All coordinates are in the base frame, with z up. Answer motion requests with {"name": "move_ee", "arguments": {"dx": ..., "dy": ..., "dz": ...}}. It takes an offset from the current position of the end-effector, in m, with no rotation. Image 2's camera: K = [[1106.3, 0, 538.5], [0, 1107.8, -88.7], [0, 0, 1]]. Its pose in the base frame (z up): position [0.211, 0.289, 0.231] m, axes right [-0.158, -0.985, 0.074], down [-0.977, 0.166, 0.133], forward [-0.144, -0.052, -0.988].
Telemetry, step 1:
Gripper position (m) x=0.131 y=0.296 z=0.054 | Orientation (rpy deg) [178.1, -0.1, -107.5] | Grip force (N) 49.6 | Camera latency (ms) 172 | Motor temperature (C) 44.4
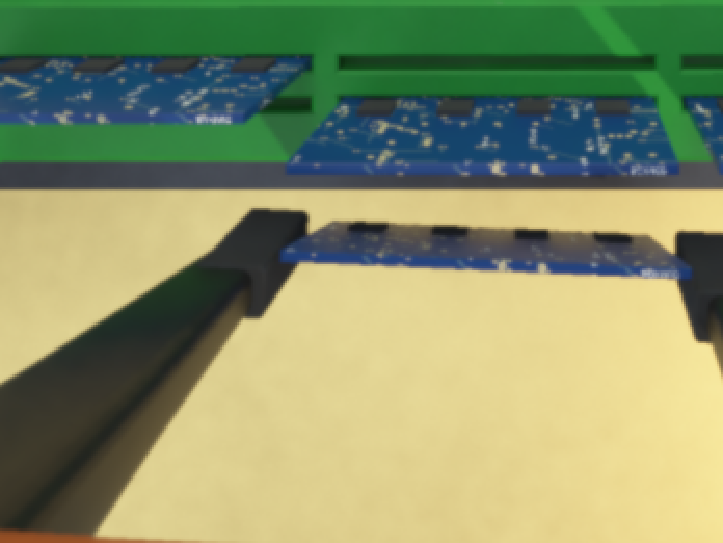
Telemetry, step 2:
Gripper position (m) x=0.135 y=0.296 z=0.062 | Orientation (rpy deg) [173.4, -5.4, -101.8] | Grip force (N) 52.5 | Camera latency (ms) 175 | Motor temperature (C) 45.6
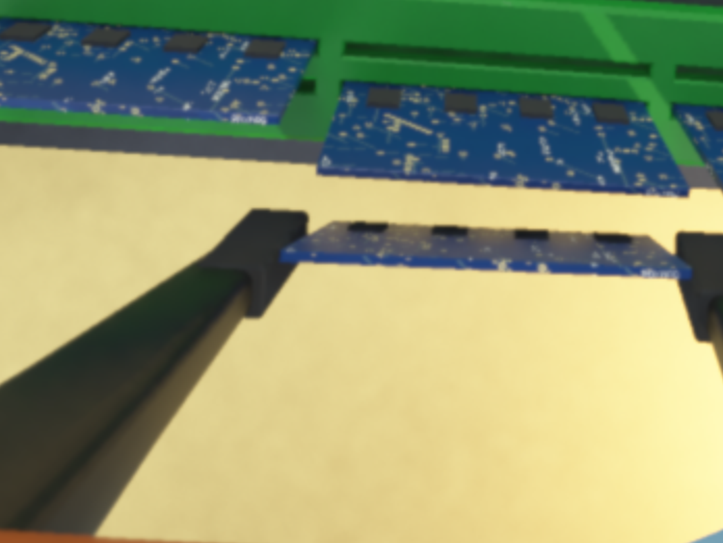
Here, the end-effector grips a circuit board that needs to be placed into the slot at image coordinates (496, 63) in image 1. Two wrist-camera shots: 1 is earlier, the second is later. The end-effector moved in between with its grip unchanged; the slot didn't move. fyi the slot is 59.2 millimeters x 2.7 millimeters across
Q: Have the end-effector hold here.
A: {"name": "move_ee", "arguments": {"dx": 0.000, "dy": 0.000, "dz": 0.000}}
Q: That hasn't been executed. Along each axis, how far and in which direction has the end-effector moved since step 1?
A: x=0.004 y=0.000 z=0.008
